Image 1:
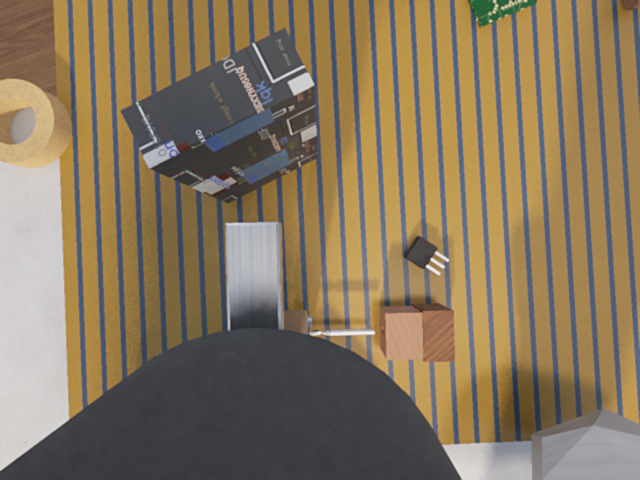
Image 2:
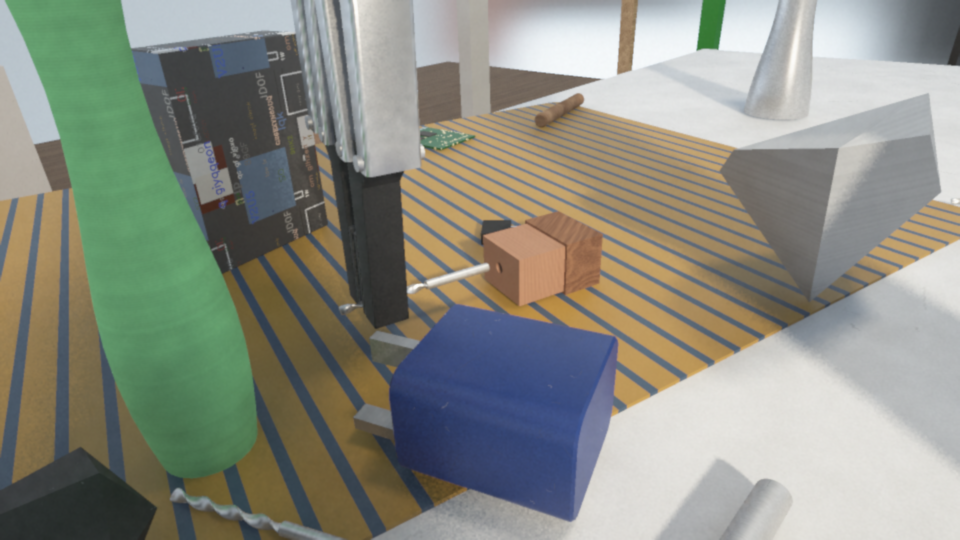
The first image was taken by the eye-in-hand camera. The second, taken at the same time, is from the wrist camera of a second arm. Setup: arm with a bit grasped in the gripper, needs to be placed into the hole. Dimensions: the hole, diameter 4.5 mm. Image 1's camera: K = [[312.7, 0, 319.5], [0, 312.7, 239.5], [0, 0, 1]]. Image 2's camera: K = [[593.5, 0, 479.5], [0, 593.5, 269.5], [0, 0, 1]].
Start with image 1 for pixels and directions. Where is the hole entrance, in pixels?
(382, 330)
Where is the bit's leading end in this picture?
(374, 331)
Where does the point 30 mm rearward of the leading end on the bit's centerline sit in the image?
(325, 332)
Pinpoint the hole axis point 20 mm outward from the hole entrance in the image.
(350, 331)
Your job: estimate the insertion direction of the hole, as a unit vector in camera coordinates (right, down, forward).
[1.00, -0.02, 0.00]
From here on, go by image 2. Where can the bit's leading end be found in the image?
(487, 266)
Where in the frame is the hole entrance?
(499, 267)
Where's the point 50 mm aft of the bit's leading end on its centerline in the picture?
(367, 302)
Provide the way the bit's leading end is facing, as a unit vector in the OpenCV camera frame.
[0.86, -0.26, 0.43]
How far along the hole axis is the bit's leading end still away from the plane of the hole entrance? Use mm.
5.3 mm
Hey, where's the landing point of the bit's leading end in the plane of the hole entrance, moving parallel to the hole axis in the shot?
(499, 263)
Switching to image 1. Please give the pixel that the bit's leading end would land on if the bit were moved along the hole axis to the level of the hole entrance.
(383, 331)
